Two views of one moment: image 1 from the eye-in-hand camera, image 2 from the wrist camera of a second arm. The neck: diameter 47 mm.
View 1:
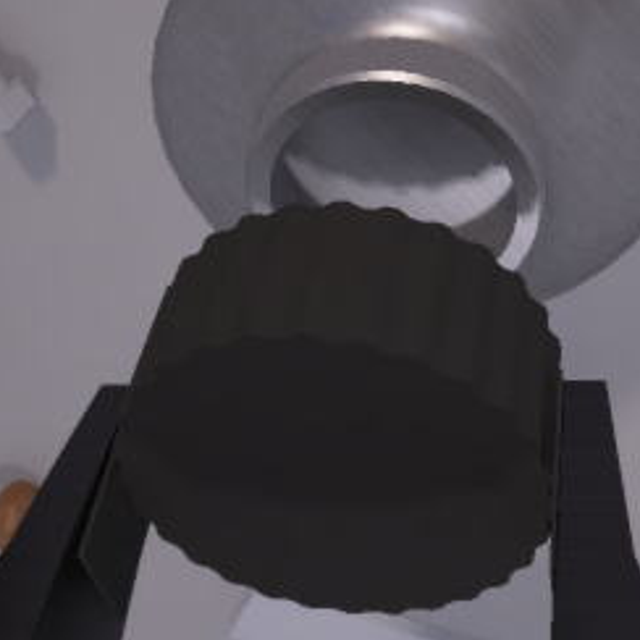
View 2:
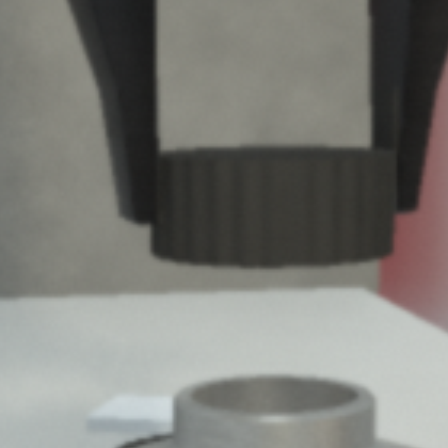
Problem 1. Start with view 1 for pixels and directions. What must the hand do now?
Shift the held cap 0.8 mm to the near side. Then guide it straight on.
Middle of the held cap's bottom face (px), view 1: [357, 363]
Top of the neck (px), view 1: [392, 204]
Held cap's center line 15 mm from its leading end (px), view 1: [339, 451]
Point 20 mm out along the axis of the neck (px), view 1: [370, 293]
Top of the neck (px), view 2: [274, 394]
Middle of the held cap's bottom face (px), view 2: [272, 251]
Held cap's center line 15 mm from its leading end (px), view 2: [272, 184]
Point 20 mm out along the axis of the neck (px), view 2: [274, 308]
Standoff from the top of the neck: 32.6 mm
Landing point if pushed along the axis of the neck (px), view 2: [272, 393]
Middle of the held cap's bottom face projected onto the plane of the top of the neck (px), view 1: [393, 209]
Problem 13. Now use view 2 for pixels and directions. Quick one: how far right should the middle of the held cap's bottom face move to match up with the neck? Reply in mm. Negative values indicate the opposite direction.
+0.4
